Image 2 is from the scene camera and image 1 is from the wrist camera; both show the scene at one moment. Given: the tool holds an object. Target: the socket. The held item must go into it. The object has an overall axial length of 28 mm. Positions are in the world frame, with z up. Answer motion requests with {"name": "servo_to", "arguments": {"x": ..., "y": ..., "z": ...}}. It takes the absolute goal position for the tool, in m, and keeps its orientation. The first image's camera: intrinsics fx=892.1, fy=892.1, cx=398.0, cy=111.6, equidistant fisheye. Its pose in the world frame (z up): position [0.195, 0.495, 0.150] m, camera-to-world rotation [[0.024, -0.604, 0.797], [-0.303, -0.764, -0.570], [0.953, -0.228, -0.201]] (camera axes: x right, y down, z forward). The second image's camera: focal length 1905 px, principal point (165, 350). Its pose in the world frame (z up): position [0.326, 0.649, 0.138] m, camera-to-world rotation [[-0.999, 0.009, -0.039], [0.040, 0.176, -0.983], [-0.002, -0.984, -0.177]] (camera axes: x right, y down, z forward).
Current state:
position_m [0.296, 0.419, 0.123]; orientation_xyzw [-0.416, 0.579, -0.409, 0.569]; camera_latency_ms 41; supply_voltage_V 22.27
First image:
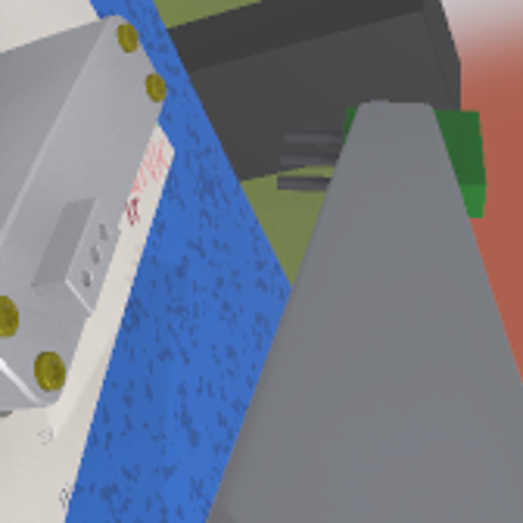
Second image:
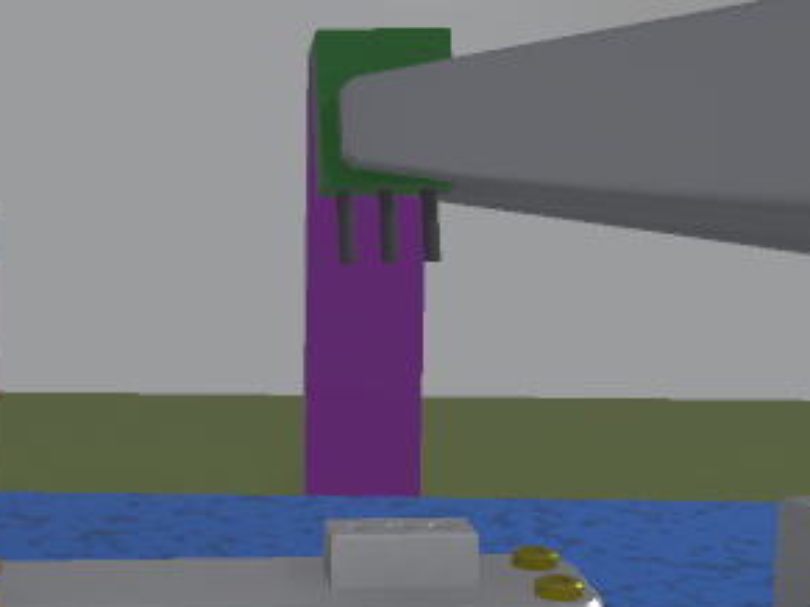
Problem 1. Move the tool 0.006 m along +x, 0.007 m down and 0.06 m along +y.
{"name": "servo_to", "arguments": {"x": 0.302, "y": 0.479, "z": 0.116}}

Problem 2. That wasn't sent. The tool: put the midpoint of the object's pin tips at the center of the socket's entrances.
{"name": "servo_to", "arguments": {"x": 0.293, "y": 0.411, "z": 0.088}}
